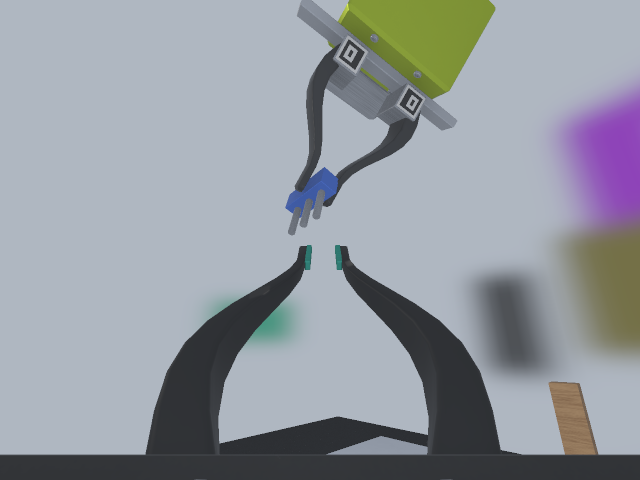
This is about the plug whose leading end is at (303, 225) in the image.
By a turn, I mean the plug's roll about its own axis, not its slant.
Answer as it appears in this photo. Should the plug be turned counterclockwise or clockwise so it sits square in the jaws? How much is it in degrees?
11.8 degrees counterclockwise
